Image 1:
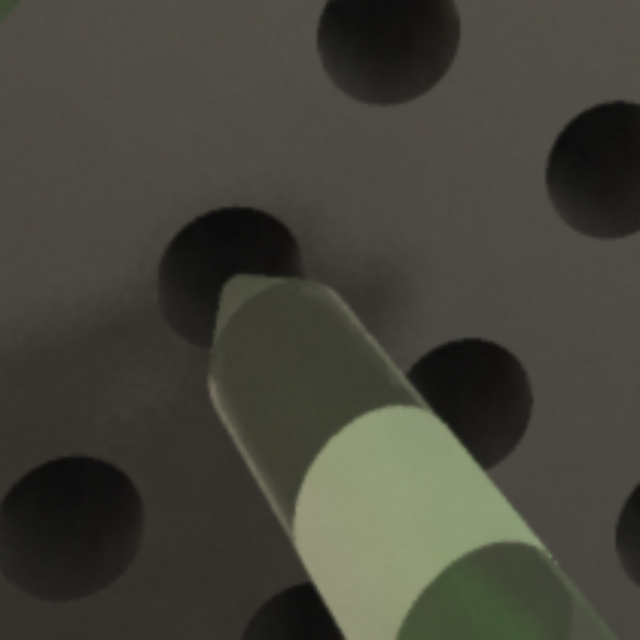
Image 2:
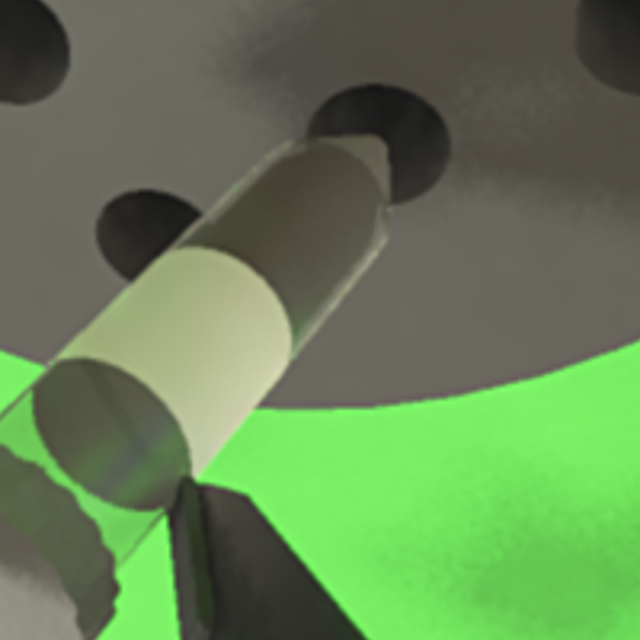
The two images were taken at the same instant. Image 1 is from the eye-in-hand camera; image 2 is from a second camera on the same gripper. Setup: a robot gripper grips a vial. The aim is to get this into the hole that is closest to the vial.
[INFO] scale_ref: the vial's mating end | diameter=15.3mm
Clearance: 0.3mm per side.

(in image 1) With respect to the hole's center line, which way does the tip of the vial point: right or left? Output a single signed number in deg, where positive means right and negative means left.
-16
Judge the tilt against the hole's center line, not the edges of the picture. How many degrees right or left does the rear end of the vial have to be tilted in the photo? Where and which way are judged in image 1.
16° left.
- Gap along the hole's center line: 2 mm
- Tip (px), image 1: [238, 292]
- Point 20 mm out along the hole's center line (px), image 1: [241, 388]
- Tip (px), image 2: [370, 151]
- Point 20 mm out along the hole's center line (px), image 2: [349, 255]
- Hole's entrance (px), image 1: [231, 278]
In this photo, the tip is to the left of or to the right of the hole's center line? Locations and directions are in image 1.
Right
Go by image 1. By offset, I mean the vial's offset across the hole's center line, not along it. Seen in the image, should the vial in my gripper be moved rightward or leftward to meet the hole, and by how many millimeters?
Leftward, 1 mm
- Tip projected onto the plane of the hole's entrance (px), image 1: [237, 282]
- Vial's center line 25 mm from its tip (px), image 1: [326, 420]
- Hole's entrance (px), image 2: [377, 146]
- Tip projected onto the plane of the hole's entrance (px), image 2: [373, 141]
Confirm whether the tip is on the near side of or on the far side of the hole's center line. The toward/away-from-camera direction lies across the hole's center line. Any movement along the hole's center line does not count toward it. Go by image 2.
Near side
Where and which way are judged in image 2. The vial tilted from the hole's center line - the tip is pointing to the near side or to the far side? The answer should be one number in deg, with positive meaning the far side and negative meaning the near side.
3
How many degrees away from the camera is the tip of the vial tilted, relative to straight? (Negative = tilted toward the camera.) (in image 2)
3°
